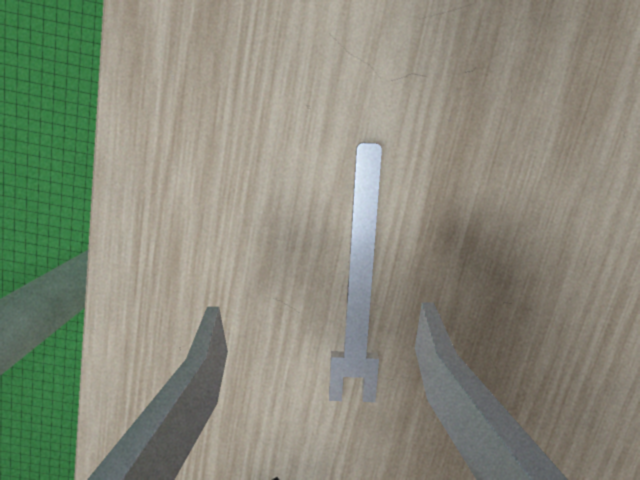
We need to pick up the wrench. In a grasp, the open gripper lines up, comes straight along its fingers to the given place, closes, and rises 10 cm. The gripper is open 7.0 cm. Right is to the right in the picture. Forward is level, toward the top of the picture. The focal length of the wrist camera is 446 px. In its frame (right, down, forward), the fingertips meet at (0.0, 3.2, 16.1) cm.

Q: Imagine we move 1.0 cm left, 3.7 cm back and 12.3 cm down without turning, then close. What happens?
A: A finger hits the wrench on the way in.
